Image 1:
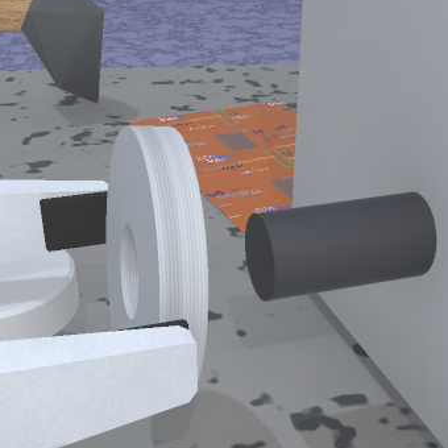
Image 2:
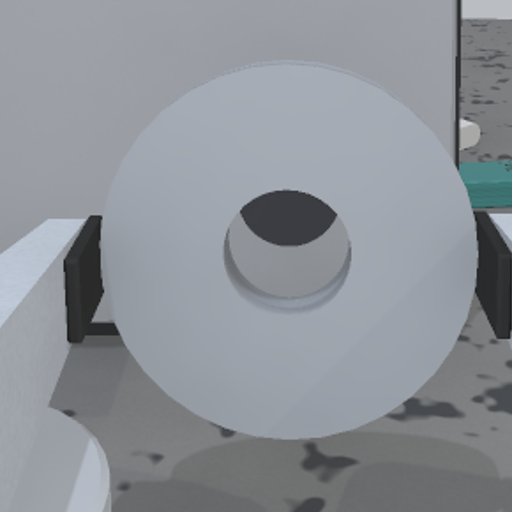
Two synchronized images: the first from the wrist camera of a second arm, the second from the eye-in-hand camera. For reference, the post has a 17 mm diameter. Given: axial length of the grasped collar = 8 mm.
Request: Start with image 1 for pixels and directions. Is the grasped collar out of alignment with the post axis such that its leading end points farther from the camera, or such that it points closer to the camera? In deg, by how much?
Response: 1 degree farther
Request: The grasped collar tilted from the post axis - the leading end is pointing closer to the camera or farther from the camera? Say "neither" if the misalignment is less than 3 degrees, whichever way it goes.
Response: neither
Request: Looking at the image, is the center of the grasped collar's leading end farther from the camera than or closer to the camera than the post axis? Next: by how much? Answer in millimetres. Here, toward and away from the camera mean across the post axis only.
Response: 0.1 mm farther
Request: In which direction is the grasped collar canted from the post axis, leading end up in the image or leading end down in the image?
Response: Down
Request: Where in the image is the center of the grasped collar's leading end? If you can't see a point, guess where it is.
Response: [171, 270]
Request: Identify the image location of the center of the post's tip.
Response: [259, 257]
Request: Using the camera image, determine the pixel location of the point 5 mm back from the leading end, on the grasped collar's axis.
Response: [145, 271]
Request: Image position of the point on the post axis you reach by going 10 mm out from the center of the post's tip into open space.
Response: [209, 265]
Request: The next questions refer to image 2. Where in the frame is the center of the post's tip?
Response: [289, 197]
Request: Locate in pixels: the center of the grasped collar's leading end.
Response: [288, 237]
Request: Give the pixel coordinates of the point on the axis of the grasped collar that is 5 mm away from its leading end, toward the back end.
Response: [287, 247]
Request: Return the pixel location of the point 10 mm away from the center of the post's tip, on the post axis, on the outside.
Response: [289, 219]
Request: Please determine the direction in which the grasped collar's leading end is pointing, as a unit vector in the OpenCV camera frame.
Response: [0.04, -0.04, 1.00]
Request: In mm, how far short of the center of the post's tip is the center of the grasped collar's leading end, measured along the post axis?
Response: 17.5 mm
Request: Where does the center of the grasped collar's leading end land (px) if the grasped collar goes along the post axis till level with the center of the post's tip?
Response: [288, 197]
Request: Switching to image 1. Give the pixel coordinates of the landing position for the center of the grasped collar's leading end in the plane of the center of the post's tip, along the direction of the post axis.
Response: [259, 257]
